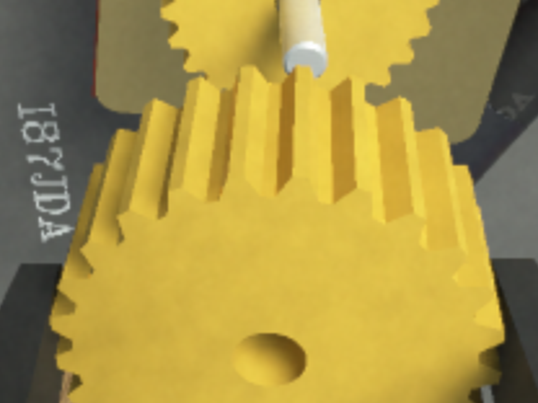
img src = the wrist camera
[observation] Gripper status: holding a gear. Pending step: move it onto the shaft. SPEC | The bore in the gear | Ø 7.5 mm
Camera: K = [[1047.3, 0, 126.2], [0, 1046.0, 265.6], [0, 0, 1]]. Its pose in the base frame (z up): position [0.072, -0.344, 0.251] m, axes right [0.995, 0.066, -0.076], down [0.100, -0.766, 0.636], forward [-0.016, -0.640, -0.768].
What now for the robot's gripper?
Tilt the gear's rear end 4° right, pivoting on its leading end. Move the gear 5.7 mm right and 1.6 mm farther from the camera. Then slide it straight on.

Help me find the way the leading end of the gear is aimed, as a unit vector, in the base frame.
[0.06, 0.00, -1.00]

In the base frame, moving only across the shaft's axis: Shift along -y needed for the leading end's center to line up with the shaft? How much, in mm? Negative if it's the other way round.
0.3

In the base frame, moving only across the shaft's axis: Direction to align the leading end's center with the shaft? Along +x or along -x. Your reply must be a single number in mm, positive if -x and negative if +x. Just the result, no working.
-5.9

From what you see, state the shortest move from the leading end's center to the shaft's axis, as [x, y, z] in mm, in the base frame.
[5.9, -0.3, 0.0]
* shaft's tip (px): [305, 64]
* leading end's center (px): [275, 238]
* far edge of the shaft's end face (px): [306, 80]
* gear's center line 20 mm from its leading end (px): [269, 359]
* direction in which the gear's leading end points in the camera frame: [0.14, -0.63, 0.76]
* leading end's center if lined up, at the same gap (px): [326, 245]
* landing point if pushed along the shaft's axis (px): [265, 58]
